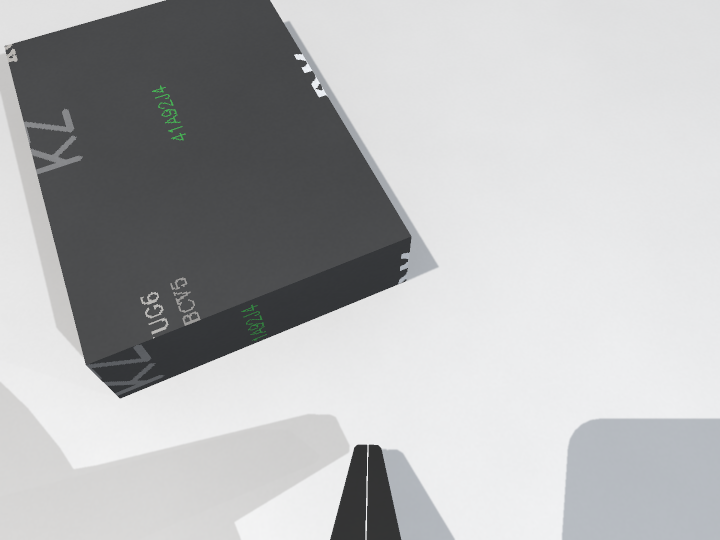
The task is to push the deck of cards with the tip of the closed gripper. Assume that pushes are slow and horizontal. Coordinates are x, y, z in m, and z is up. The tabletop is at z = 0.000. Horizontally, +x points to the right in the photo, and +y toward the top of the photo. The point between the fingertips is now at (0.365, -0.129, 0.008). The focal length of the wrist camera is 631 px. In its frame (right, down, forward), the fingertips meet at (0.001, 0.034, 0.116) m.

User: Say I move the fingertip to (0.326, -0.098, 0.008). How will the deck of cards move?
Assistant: It slides, and turns clockwise by about 10° (seen from above).

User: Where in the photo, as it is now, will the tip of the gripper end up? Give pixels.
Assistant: (180, 304)

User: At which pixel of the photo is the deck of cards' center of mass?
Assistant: (196, 158)

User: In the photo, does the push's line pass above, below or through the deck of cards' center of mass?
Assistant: Below it

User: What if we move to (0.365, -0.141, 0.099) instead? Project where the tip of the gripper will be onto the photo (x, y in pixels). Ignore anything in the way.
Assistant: (379, 238)
